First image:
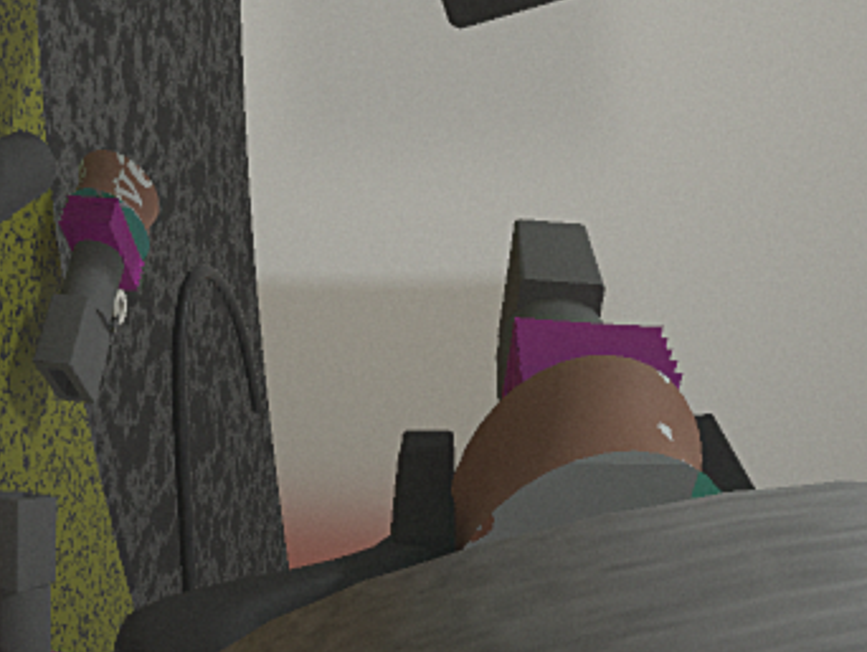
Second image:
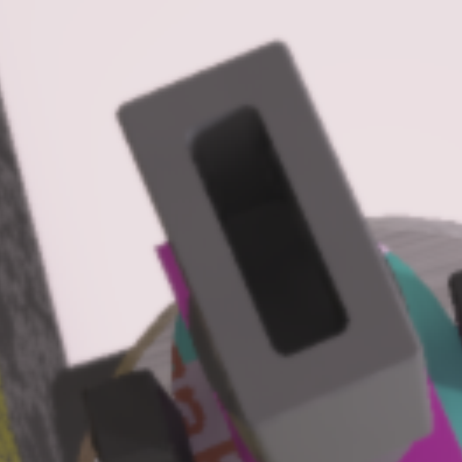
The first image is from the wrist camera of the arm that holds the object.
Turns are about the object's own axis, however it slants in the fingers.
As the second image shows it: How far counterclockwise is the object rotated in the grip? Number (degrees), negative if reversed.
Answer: +7
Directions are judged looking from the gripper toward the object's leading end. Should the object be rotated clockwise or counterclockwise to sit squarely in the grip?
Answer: Counterclockwise
